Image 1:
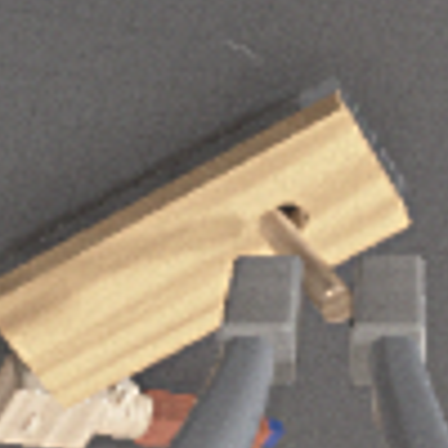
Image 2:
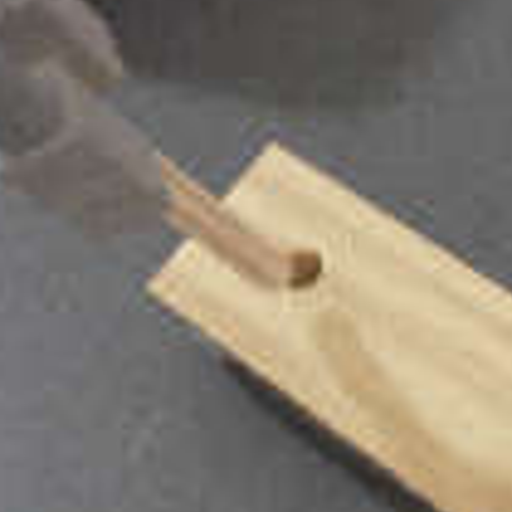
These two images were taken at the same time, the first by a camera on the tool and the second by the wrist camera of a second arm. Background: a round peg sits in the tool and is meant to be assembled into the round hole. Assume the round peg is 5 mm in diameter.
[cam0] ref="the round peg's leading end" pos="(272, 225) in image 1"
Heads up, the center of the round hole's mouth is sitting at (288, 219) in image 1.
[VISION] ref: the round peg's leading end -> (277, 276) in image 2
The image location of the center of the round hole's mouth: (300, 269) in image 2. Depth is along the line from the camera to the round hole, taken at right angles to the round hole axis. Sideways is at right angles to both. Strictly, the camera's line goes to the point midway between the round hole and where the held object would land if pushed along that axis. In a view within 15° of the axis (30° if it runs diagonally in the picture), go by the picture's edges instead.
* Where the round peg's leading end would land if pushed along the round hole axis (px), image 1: (270, 211)

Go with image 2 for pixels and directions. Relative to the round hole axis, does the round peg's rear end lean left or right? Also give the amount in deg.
6.3° left

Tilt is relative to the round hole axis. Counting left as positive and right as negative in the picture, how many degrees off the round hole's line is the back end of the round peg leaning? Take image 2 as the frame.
6.3°

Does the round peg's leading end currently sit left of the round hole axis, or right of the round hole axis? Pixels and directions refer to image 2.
Left

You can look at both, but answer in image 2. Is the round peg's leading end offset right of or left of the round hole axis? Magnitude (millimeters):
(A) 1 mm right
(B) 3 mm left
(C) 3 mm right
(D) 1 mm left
B
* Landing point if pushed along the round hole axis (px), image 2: (294, 295)

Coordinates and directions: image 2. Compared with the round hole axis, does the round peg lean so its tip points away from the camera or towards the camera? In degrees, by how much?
12.1° towards

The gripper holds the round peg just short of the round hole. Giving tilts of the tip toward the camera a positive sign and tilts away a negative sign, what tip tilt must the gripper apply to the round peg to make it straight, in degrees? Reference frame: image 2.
-12.1°
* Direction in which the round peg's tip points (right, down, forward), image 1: [-0.30, -0.33, 0.89]
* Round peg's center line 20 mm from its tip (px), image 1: (303, 262)
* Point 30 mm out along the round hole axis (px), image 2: (180, 140)
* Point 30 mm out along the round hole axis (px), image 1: (305, 312)
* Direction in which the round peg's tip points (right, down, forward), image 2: [0.48, 0.56, 0.68]

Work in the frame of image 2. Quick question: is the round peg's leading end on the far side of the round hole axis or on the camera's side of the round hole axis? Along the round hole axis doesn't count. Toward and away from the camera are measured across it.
Camera's side

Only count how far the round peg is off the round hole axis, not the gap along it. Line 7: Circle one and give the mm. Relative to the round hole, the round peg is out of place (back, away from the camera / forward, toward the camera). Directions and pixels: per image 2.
Forward, toward the camera, 2 mm
